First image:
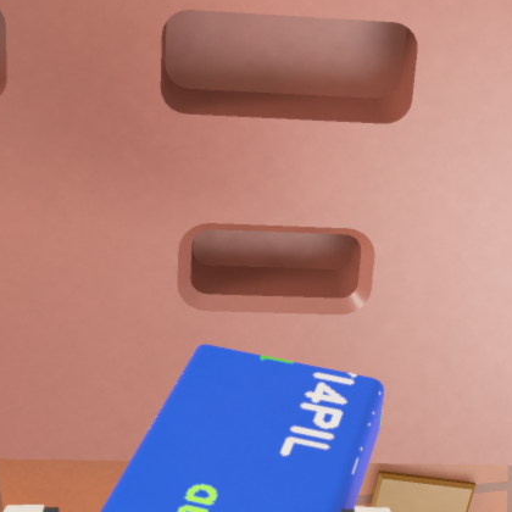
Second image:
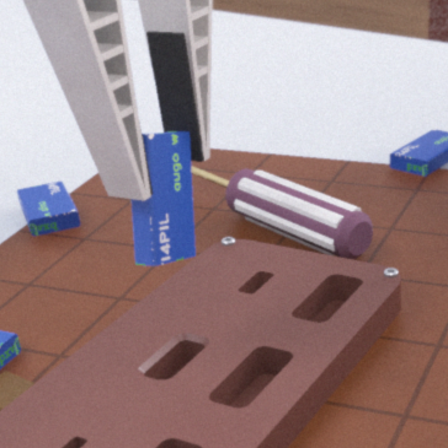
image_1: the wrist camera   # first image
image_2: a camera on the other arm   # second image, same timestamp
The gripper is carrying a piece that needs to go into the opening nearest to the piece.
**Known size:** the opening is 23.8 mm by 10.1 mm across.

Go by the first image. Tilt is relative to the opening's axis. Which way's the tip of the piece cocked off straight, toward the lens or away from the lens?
Toward

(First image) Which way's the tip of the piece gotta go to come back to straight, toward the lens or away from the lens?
Away

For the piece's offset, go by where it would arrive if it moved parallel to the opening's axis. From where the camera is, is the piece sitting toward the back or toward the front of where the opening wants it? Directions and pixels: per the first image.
front

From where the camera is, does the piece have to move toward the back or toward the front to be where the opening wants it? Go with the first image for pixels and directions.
back

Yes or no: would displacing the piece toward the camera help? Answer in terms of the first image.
No

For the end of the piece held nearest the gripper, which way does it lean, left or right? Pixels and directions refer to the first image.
left

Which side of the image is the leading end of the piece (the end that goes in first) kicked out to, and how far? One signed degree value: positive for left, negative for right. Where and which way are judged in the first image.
-18.4°
